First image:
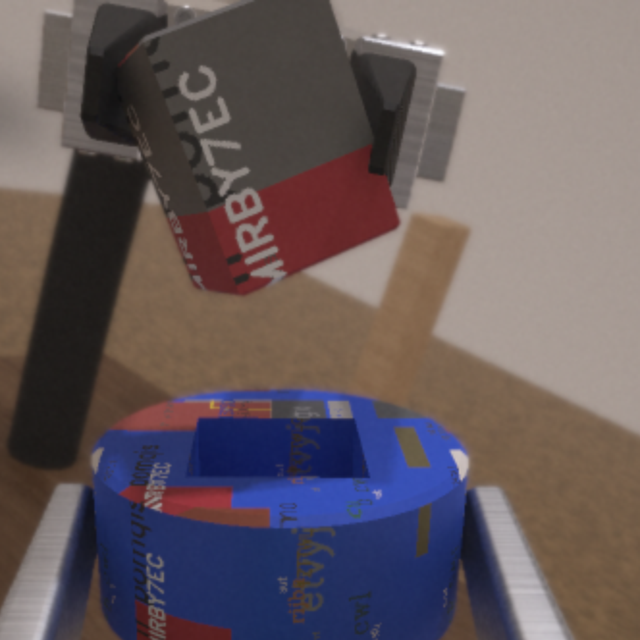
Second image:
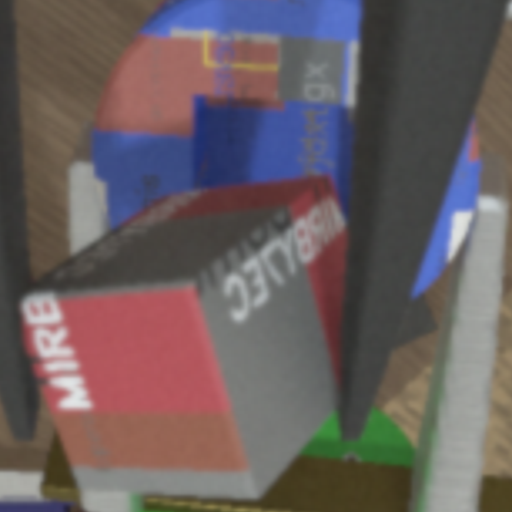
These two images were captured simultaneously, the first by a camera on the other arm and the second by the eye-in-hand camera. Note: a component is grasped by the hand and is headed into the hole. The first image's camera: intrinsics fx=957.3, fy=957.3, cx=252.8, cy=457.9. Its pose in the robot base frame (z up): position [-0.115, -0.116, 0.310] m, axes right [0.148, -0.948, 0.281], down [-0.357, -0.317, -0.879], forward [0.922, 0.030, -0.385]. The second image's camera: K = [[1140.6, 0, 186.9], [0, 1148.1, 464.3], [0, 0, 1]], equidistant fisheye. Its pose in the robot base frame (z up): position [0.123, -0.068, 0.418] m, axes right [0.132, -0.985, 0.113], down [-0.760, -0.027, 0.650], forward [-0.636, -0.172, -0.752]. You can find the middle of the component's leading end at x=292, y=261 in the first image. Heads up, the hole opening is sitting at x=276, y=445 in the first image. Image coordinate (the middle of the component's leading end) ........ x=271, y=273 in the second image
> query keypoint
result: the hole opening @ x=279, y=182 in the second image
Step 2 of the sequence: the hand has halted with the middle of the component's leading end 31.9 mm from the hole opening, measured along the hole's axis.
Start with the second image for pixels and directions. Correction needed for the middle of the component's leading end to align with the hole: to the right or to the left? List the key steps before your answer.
Leading end at x=271, y=273, hole at x=279, y=182
Gap along the axis ≈ 31.9 mm
Pushed straight in, it lands at x=292, y=182
Its miss has a component of 12.4 px to the right
Scale that way ≈ 5.96 px/mm
Offset = 12.4 / 5.96 = 2.1 mm
So: left
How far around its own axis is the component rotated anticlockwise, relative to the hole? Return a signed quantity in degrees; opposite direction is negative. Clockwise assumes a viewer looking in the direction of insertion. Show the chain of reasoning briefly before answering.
Across its leading end, its midline runs from x=247, y=187 to x=294, y=355
Matched to the hole, that would run from x=276, y=189 to x=267, y=352
So it's rolled about 20° anticlockwise
So: +20
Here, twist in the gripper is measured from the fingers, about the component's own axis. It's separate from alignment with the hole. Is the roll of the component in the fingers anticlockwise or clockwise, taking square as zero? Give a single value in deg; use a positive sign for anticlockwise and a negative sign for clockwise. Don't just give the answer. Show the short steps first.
Across its leading end, its midline runs from x=247, y=187 to x=294, y=355
Square in the fingers, that would run from x=275, y=188 to x=268, y=352
So it's rolled about 19° anticlockwise
So: +19
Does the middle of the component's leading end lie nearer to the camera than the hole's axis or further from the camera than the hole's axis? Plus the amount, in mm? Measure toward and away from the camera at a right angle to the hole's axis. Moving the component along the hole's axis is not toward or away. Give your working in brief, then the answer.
The second image: leading end at x=271, y=273, hole at x=279, y=182
The first image: leading end at x=292, y=261, hole at x=276, y=445
Let g be the gap along the axis, d the offset away from the second image's camera, and s the offset to the right in the second image
s ≈ 2.1 mm
In the second image it looks 12.9 mm out along the axis: 0.42 g + 0.91 d - 0.01 s = 12.9
In the first image it looks 30.0 mm out along the axis: 0.94 g - 0.34 d - 0.05 s = 30.0
Solving: g = 31.8 mm, d = -0.5 mm
So: nearer, 0.5 mm
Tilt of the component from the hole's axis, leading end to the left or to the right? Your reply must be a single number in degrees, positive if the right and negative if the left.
+21
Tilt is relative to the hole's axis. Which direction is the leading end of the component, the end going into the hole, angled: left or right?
right
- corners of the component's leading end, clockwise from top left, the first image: x=199, y=289, x=331, y=232, x=396, y=229, x=244, y=296
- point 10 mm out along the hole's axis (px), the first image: x=277, y=390
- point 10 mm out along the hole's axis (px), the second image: x=272, y=208
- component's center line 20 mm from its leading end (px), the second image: x=202, y=333
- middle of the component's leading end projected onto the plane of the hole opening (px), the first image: x=289, y=444
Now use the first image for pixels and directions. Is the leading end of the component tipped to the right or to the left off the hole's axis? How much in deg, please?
right, 21 degrees
